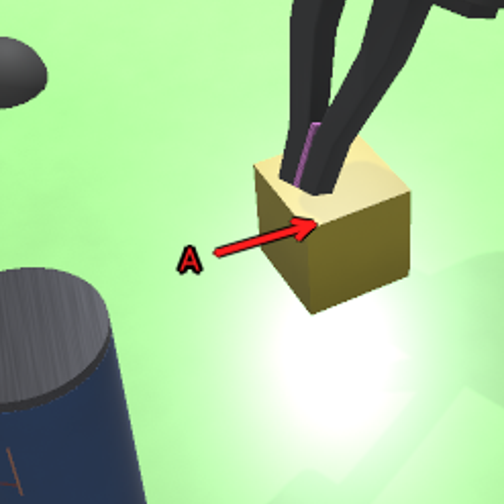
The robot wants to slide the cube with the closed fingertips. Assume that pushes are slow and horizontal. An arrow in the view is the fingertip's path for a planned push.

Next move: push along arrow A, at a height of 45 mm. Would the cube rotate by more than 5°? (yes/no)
yes
